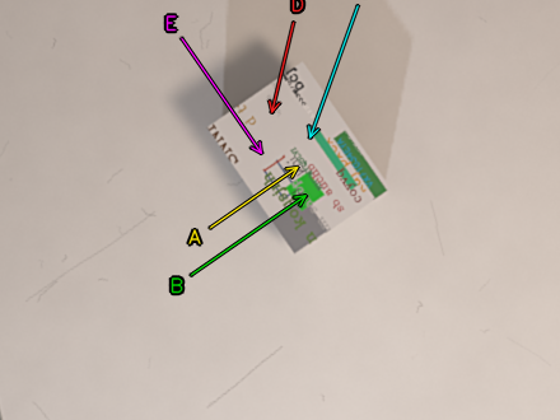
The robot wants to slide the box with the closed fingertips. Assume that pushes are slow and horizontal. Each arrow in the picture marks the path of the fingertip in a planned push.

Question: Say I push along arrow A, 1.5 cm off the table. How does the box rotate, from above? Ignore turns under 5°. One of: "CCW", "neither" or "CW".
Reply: neither
